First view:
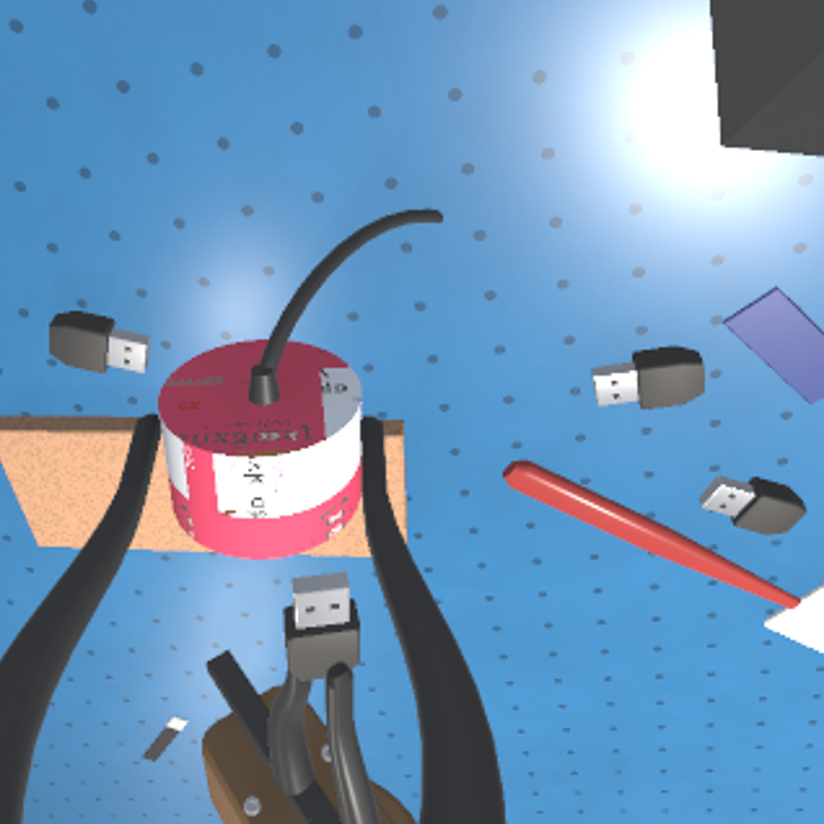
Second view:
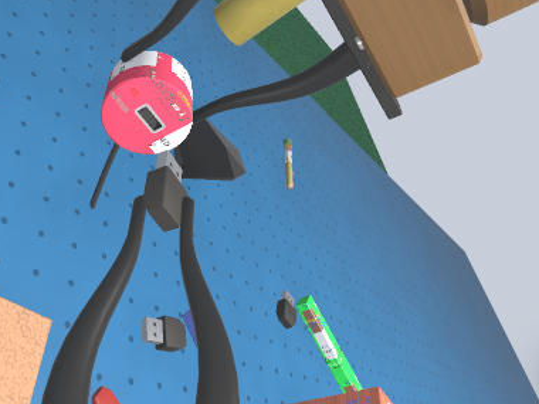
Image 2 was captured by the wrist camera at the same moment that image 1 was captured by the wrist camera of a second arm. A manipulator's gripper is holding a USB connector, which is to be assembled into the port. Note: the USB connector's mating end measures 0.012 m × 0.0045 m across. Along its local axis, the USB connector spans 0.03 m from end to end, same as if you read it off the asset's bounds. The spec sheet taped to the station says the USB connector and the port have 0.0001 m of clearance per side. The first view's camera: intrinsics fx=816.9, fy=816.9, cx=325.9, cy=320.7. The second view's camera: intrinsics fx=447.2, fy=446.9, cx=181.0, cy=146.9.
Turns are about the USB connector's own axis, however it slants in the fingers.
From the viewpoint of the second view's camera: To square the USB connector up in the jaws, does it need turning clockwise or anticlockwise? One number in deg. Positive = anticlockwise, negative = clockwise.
-26.3

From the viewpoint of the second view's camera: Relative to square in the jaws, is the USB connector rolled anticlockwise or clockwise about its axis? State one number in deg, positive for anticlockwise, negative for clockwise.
26.3

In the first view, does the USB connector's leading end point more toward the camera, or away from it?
toward
